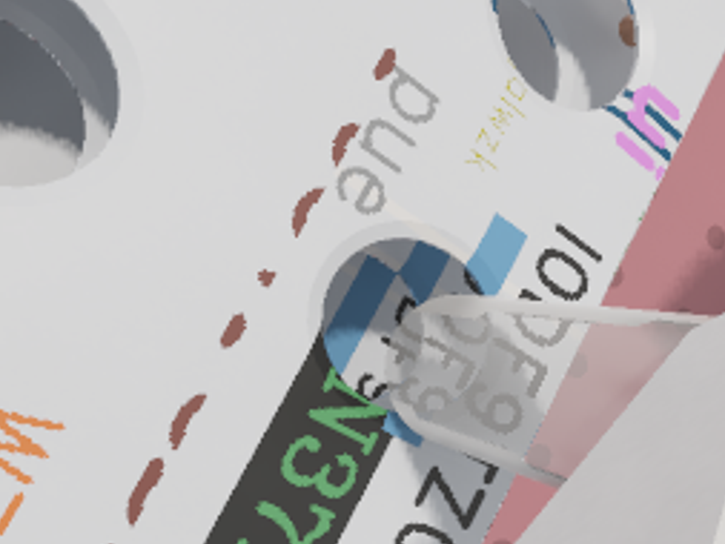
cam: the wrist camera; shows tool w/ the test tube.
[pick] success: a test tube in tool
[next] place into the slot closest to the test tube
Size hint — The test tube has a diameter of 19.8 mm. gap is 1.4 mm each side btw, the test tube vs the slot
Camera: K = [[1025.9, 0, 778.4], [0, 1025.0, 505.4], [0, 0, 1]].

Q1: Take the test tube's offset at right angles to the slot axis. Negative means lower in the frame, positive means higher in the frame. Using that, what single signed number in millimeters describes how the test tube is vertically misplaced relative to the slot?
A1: -5.5 mm

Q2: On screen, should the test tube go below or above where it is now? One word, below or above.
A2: above

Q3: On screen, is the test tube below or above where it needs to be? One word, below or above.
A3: below

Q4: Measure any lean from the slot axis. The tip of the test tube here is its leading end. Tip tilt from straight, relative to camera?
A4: 2° away from the camera.

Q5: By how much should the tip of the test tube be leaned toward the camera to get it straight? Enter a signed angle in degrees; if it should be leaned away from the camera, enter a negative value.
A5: 2°

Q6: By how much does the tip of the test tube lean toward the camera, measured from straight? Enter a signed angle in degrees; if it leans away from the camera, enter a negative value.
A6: -2°

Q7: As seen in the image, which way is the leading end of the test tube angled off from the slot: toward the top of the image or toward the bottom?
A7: top

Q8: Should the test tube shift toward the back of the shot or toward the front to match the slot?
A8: Toward the front

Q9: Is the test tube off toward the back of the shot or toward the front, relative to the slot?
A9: Toward the back
